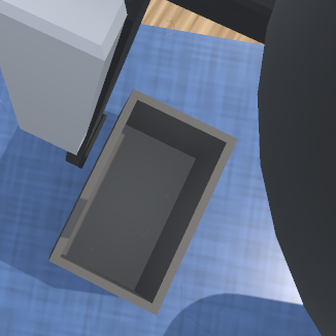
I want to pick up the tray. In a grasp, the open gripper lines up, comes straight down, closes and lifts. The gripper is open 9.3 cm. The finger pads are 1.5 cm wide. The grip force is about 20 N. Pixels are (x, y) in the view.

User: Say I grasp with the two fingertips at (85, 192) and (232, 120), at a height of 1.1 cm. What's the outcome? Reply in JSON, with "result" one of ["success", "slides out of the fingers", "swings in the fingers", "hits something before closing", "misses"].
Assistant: {"result": "hits something before closing"}
